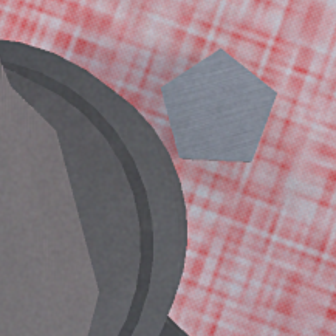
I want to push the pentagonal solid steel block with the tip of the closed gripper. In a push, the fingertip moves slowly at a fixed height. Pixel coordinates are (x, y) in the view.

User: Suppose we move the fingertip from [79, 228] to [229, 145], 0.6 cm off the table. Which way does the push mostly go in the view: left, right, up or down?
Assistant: right

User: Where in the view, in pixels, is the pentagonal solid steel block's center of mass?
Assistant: [218, 112]

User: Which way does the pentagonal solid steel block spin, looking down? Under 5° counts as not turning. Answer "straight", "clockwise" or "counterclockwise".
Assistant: counterclockwise
